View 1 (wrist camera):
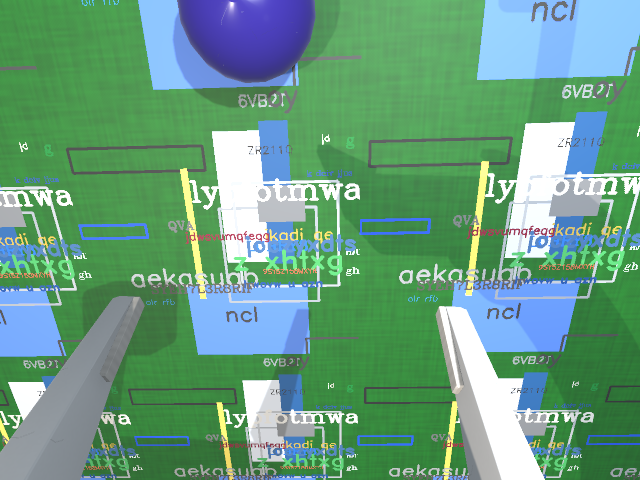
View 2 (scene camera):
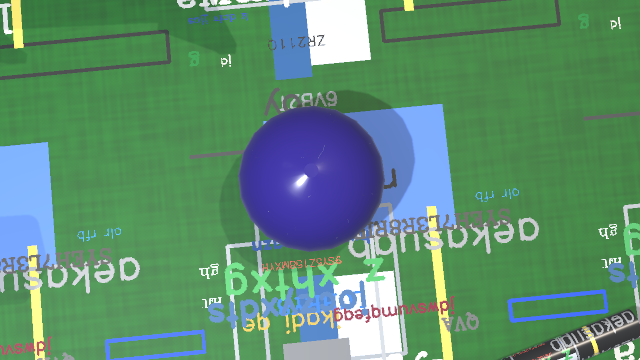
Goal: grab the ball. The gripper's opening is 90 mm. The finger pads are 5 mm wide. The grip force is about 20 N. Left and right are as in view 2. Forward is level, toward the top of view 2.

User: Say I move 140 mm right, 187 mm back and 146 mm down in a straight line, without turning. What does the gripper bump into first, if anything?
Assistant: Nothing
